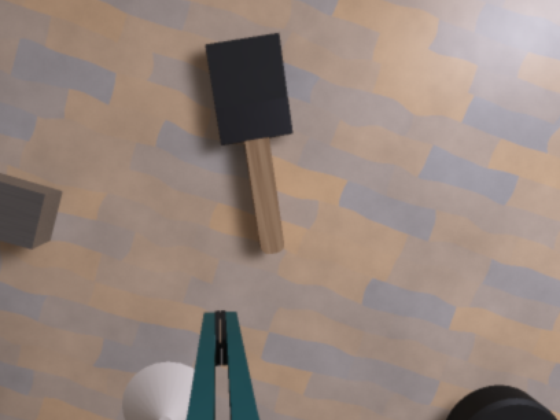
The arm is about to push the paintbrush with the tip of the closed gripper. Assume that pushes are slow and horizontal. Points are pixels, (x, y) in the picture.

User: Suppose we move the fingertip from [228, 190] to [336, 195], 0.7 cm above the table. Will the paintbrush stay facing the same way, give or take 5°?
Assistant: No.
